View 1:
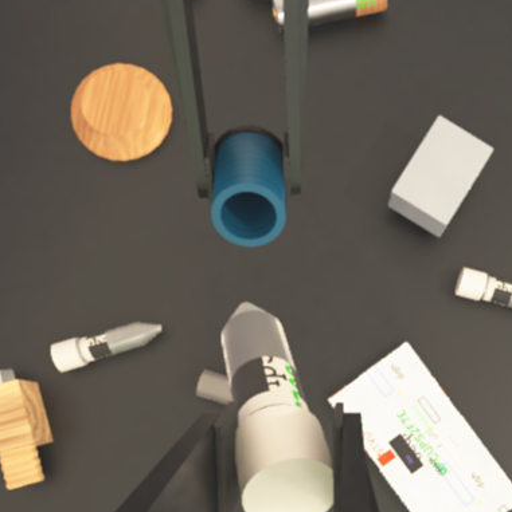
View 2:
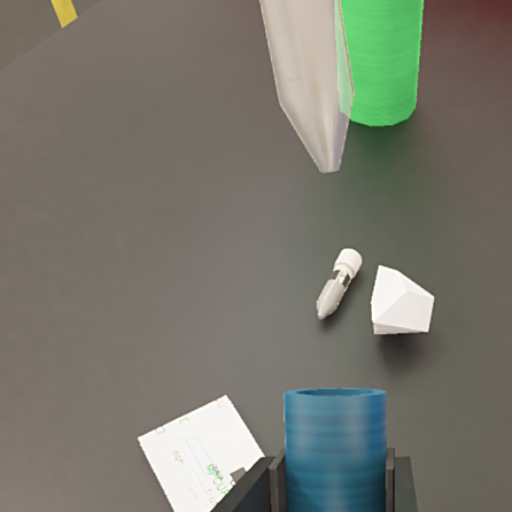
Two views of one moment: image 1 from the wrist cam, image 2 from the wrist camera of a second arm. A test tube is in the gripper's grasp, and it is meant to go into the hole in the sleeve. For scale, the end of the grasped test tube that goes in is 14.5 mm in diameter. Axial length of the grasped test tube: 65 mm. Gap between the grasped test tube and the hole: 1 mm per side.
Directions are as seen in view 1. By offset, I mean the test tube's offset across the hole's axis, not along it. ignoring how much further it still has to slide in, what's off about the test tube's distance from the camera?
it's too close

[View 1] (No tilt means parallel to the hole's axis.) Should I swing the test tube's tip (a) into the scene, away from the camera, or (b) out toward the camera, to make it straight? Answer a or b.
b

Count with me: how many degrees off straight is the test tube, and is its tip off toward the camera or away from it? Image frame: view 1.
10 degrees, away from the camera.

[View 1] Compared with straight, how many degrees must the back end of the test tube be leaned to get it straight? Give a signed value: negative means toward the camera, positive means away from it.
+10°

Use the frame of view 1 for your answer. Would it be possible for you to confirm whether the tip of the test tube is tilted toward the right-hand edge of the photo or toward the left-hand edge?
It is tilted toward the left-hand edge.

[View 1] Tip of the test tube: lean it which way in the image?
Right

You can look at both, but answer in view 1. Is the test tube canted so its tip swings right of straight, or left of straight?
Left
